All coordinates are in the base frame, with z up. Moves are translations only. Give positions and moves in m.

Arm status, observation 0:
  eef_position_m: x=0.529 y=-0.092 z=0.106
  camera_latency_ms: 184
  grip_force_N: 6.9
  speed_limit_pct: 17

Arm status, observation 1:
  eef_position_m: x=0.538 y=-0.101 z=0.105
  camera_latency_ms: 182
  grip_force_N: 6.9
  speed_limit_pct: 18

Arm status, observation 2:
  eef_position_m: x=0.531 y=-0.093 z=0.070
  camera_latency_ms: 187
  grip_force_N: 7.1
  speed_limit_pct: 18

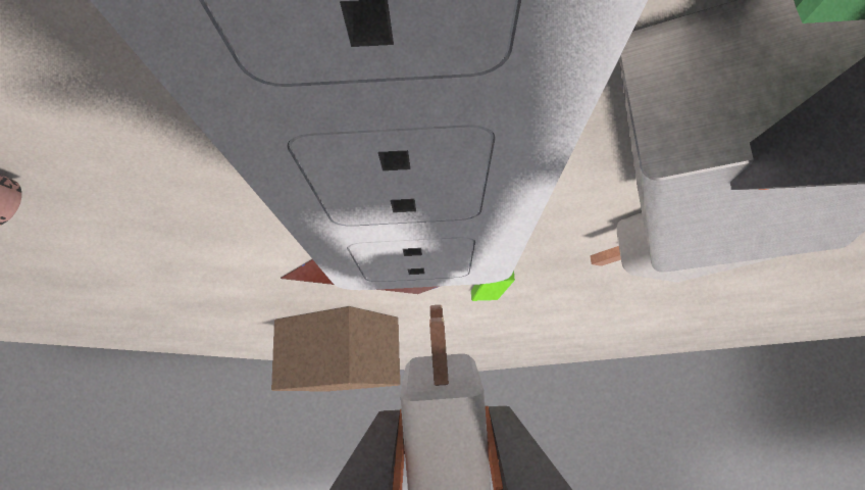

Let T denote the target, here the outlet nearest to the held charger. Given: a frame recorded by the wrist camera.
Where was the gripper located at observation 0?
x=0.529 y=-0.092 z=0.106
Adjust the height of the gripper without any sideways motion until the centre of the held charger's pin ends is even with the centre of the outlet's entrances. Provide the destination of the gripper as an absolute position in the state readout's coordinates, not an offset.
x=0.531 y=-0.093 z=0.054
